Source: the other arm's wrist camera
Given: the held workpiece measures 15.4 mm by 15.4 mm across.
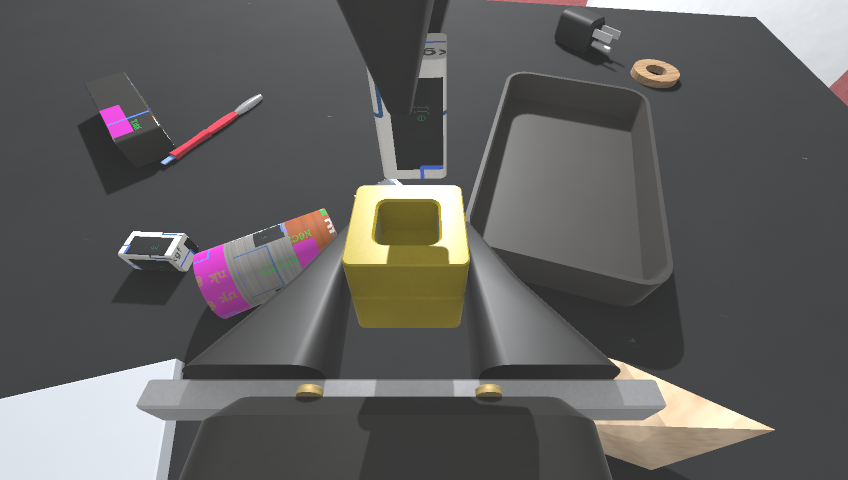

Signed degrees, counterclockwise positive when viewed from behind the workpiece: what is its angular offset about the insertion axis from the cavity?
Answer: -3
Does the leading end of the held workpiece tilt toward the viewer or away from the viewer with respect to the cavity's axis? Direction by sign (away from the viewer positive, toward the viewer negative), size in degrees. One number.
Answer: 0
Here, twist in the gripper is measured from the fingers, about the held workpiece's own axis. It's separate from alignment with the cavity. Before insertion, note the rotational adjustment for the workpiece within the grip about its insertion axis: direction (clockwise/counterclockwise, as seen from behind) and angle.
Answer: Clockwise, 10°
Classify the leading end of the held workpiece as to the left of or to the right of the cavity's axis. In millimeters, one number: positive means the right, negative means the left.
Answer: 3.0
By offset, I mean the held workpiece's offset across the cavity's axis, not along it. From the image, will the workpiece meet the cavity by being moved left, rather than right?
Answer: Yes
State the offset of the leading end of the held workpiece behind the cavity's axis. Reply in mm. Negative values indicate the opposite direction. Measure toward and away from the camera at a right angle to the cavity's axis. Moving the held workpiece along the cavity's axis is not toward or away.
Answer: 3.8
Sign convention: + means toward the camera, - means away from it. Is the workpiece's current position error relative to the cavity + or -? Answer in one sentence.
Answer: The error is -.
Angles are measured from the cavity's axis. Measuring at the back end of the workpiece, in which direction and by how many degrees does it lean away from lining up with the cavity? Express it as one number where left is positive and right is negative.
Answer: +3°
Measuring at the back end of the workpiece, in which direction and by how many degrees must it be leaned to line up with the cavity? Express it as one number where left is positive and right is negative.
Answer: -3°
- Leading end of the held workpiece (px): (416, 160)
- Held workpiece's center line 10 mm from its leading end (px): (413, 124)
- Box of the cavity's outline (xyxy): [372, 199, 440, 243]
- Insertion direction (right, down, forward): [0.00, 0.69, 0.73]
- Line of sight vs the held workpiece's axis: 56°
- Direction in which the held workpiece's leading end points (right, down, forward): [0.05, 0.68, 0.73]
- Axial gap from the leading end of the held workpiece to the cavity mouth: 17.4 mm
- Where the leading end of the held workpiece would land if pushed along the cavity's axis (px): (417, 211)
